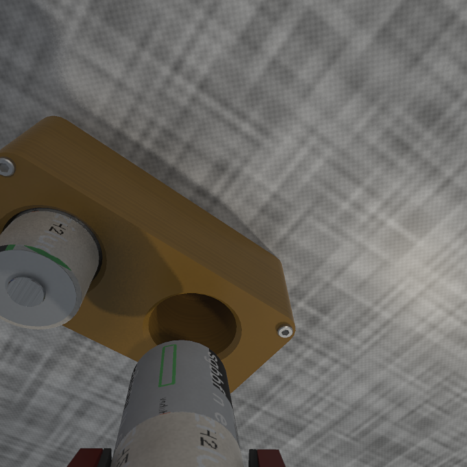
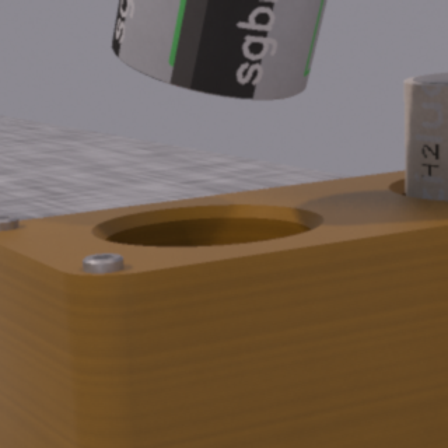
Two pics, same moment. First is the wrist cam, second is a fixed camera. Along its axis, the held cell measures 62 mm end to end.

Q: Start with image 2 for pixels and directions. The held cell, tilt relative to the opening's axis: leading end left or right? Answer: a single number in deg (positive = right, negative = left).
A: -14.1
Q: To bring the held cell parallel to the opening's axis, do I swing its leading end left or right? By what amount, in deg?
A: 14.1° right
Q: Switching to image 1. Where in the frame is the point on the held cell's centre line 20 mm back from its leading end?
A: [178, 421]
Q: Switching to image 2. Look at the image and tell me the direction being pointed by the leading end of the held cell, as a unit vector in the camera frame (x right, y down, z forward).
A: [-0.20, 0.87, 0.45]
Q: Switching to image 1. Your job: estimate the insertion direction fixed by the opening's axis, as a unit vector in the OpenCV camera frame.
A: [-0.02, -0.50, 0.86]
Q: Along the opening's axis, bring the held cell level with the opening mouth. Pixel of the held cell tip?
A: [185, 330]
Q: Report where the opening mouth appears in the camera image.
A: [192, 331]
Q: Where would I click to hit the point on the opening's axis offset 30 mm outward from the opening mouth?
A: [186, 394]
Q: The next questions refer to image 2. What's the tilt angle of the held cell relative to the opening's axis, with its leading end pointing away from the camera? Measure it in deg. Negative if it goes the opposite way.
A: +13.0
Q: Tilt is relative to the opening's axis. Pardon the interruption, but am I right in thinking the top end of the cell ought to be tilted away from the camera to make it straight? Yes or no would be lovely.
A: Yes
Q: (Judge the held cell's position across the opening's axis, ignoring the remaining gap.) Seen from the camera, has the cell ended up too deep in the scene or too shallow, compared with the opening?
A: Too deep
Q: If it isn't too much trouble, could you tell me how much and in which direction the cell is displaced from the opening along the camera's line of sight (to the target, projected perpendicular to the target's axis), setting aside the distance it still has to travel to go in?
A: 2.3 mm away from the camera
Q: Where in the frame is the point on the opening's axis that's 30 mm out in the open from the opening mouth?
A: [198, 43]
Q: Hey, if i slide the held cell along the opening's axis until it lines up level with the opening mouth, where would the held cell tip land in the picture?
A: [216, 221]
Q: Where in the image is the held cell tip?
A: [209, 65]
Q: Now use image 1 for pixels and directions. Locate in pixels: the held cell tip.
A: [179, 384]
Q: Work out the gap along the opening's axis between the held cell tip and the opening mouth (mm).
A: 26.2
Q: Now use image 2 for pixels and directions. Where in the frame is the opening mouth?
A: [207, 224]
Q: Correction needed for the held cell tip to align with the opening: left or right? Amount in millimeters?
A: 1.6 mm left
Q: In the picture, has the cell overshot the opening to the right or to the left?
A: It has overshot to the right.
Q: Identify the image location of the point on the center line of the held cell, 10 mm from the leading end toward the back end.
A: [221, 6]
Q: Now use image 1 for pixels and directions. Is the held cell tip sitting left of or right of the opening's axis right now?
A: left
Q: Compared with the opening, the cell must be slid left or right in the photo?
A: Right
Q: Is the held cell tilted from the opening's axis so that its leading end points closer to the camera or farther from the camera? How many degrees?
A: 18.8° farther
